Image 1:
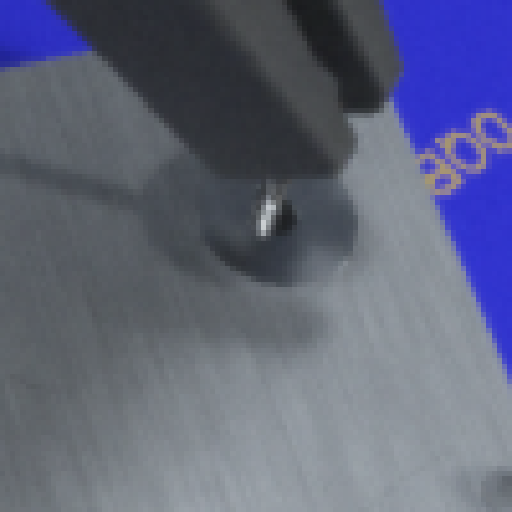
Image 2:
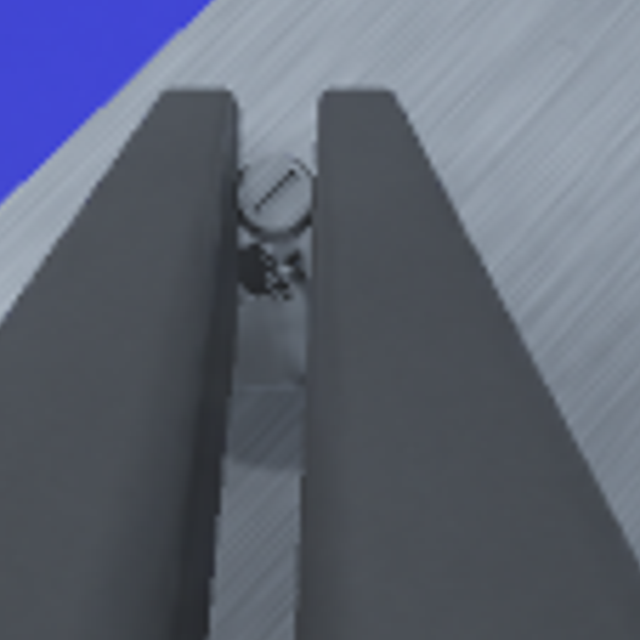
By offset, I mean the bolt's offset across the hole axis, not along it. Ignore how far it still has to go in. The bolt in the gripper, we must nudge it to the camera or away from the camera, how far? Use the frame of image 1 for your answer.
Away from the camera, 1.5 mm.
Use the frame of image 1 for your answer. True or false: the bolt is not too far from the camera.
True
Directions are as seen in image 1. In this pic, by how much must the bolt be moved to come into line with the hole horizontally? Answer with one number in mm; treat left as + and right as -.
-1.5 mm
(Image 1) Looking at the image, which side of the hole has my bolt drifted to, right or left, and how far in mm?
Left, 1.5 mm
